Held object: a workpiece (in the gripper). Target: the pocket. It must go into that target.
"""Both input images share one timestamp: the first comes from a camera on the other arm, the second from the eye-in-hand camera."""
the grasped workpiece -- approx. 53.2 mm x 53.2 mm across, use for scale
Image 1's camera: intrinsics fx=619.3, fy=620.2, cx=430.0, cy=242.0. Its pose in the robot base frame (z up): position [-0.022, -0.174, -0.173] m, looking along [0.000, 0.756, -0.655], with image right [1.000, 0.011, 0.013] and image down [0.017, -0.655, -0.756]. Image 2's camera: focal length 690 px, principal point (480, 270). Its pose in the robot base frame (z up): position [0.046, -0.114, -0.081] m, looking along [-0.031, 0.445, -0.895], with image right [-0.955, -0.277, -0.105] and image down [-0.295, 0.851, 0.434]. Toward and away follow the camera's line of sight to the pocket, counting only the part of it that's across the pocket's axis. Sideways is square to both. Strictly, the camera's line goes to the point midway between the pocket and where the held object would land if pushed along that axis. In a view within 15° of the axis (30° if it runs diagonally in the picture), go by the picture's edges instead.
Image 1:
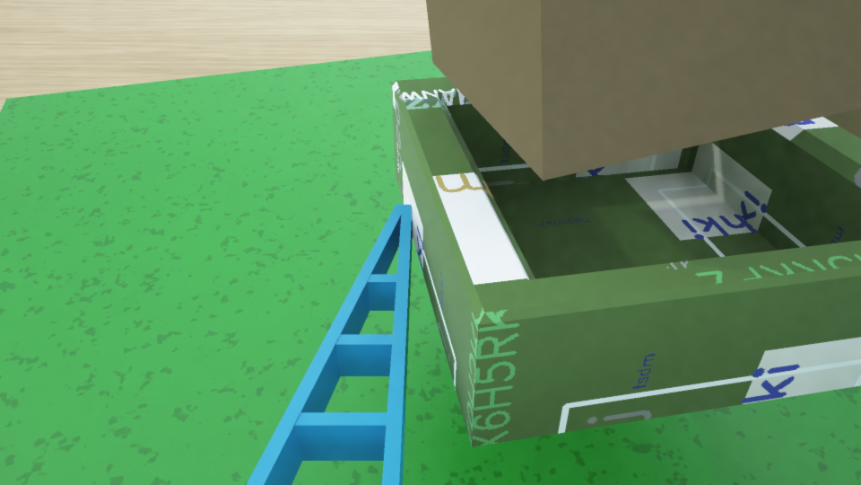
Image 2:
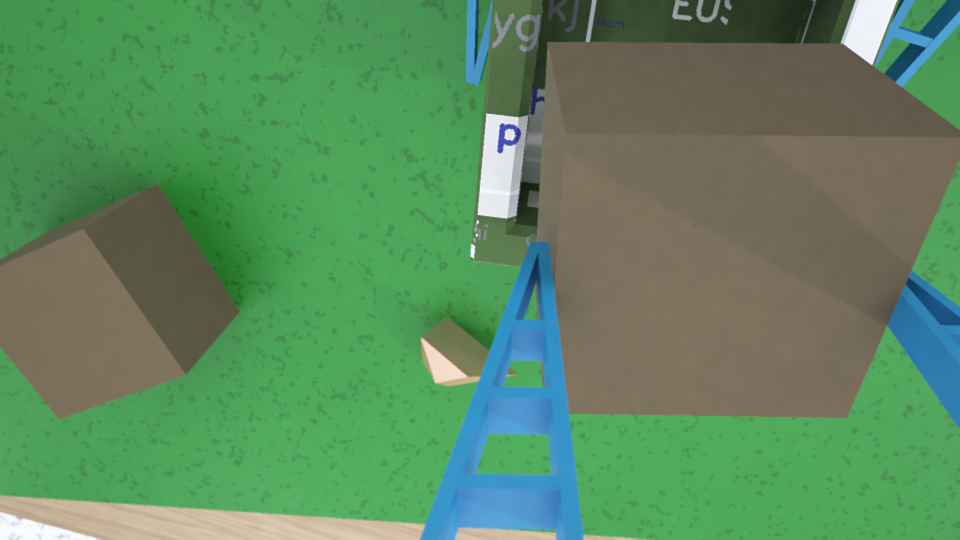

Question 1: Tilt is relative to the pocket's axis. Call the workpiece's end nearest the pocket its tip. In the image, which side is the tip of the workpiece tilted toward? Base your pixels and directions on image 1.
Right

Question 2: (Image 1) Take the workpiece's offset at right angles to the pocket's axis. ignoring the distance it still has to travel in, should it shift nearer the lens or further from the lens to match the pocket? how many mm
nearer the lens, 4.2 mm

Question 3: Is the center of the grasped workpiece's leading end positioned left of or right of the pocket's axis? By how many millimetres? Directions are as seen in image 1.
left, 5.0 mm

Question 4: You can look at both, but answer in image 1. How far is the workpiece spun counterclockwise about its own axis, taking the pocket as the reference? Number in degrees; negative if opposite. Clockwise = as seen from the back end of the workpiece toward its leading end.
4.4

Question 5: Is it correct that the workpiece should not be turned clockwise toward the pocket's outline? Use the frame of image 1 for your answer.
No

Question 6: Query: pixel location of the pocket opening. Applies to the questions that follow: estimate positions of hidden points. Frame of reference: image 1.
(646, 147)

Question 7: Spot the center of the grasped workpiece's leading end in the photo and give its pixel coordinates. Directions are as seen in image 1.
(629, 77)

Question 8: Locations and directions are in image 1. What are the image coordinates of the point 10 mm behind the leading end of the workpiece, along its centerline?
(633, 14)

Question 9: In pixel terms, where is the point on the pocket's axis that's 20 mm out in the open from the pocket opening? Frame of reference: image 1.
(673, 24)

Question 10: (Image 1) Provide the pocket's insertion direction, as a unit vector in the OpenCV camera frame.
[0.00, 0.82, 0.57]

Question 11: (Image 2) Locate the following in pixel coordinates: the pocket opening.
(662, 127)

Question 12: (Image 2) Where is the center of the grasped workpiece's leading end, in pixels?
(671, 174)

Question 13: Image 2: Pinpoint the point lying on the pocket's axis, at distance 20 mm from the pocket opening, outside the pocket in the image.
(673, 165)

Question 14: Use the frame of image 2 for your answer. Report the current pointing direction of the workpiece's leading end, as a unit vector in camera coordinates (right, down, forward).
[0.02, -0.57, 0.82]

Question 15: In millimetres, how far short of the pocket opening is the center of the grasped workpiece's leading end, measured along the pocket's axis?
10.0 mm

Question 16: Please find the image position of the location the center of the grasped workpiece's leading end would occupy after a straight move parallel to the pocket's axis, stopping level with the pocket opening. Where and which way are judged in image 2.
(666, 155)

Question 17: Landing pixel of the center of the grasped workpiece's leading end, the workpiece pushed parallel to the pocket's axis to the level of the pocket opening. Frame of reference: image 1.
(618, 132)

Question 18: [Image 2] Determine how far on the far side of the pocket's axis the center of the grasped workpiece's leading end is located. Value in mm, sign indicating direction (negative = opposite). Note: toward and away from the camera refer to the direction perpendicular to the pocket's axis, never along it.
6.5

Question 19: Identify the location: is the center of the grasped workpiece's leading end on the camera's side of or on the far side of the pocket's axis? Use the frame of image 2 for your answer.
far side

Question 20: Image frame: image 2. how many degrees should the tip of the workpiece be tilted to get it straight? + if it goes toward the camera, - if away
-5.0°

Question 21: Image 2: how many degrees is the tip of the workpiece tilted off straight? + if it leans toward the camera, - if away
+5.0°
